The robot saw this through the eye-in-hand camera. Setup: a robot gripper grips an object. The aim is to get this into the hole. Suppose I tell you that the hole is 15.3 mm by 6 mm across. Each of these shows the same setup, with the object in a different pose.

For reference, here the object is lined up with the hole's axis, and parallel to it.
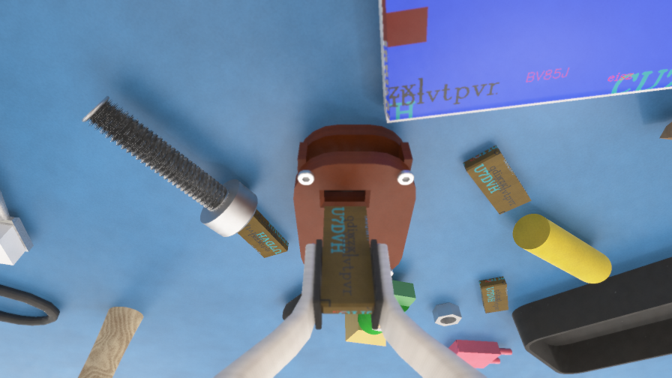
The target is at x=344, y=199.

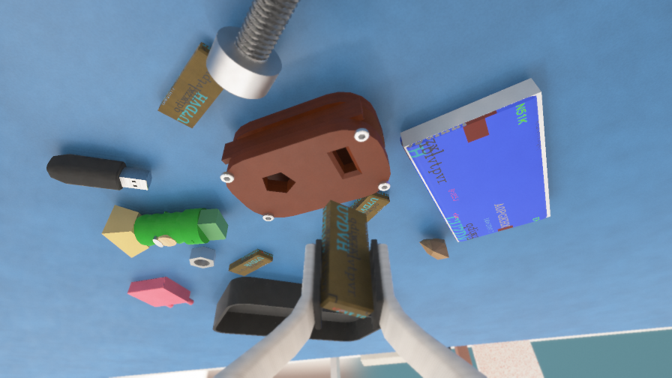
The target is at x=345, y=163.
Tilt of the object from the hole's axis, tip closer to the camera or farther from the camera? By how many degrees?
farther, 8°
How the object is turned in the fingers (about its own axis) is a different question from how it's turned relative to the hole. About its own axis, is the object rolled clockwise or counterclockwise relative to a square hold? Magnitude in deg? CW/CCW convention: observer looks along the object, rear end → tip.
clockwise, 30°
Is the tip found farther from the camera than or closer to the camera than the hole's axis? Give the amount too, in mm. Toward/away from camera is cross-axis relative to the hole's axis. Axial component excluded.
closer, 5.1 mm
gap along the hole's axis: 26.6 mm

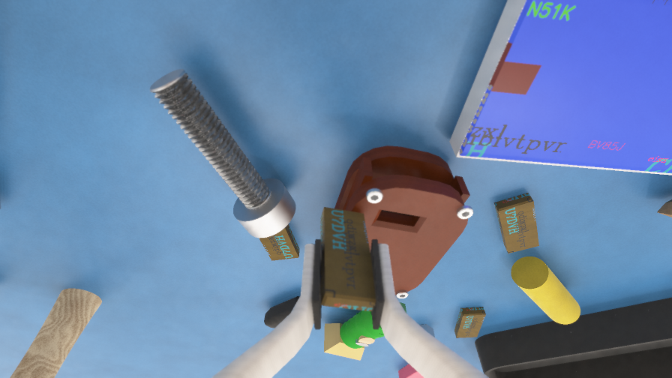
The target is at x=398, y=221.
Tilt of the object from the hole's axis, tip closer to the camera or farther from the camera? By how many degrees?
farther, 7°
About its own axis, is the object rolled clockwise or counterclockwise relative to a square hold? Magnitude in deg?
clockwise, 14°
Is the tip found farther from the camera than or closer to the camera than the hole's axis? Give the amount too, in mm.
closer, 7.4 mm
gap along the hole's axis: 0.5 mm

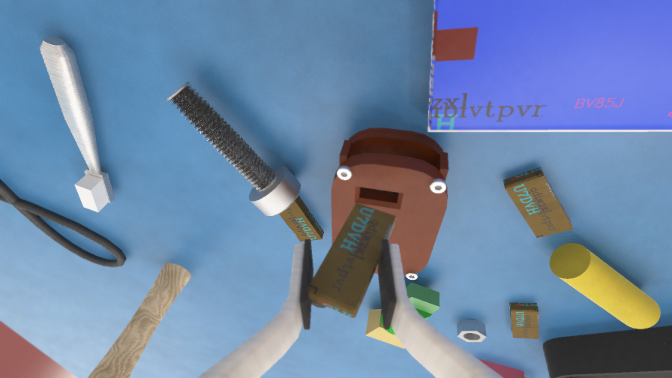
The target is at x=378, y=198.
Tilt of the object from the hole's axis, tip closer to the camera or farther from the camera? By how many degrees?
closer, 1°
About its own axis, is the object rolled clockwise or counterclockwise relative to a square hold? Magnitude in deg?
0°
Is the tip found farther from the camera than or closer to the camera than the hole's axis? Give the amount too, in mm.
closer, 5.8 mm
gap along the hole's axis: 13.1 mm

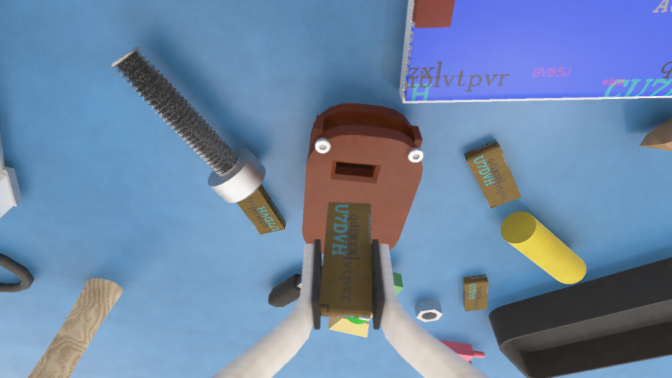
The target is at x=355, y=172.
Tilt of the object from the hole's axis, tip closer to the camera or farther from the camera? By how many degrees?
closer, 11°
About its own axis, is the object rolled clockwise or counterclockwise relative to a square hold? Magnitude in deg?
0°
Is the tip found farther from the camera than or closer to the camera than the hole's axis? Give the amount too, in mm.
farther, 1.1 mm
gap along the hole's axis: 17.0 mm

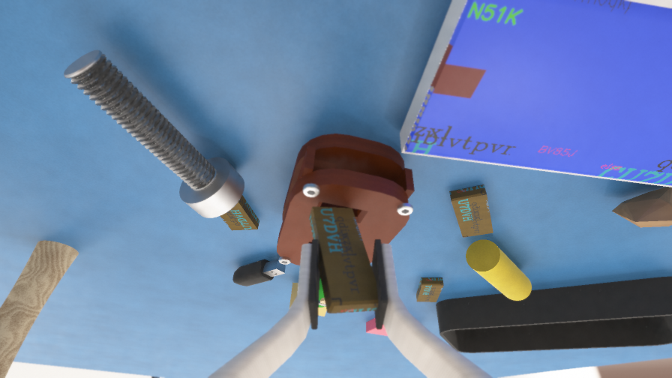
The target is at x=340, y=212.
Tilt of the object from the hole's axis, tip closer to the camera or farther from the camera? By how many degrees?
farther, 11°
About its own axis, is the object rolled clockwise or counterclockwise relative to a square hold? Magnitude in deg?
clockwise, 15°
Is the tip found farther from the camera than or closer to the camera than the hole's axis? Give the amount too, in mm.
closer, 4.5 mm
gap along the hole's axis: 2.4 mm

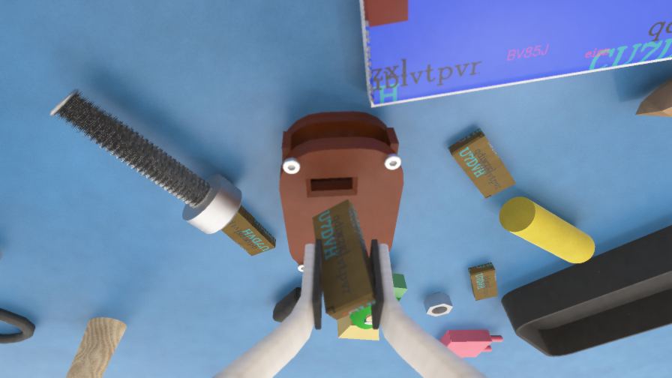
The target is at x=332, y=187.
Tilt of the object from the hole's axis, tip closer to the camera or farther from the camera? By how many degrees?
0°
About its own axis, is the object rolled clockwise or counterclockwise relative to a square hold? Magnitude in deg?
counterclockwise, 30°
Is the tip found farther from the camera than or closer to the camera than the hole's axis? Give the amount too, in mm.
farther, 5.2 mm
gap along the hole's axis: 6.8 mm

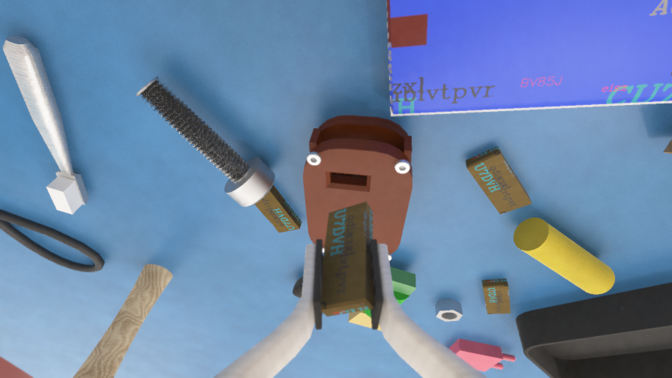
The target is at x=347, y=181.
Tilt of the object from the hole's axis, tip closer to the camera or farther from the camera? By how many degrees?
farther, 1°
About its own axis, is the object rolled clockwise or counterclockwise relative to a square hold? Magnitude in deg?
counterclockwise, 28°
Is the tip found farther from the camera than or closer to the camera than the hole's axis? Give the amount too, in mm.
closer, 5.2 mm
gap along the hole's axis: 19.8 mm
